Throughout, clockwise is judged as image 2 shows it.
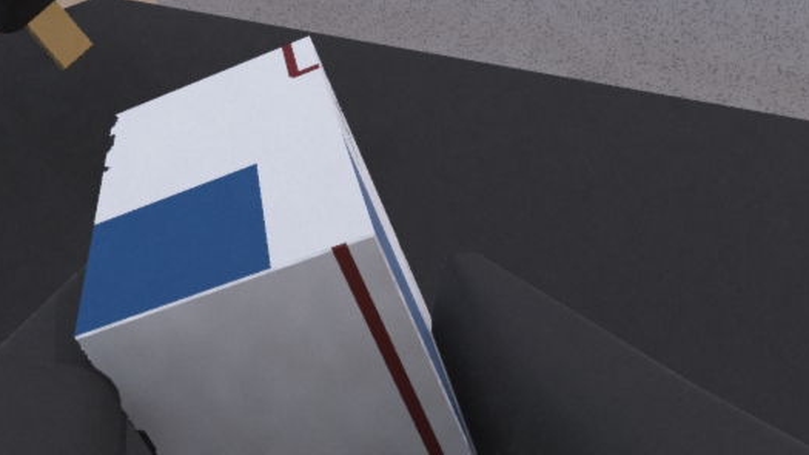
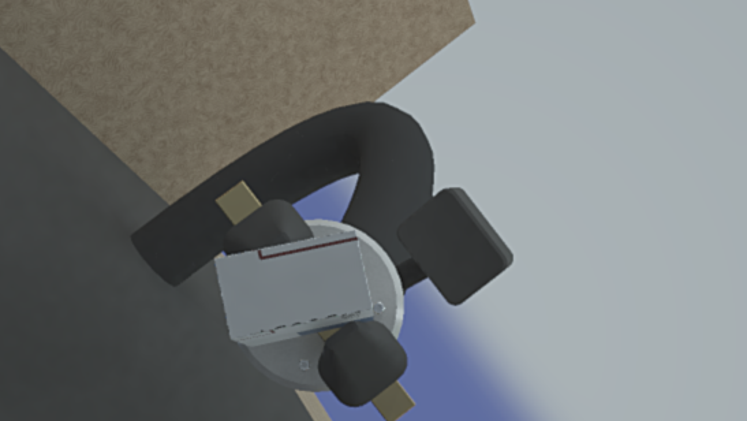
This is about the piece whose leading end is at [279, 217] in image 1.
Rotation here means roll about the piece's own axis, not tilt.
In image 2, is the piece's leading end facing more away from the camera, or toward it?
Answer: toward

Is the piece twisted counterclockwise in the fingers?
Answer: no
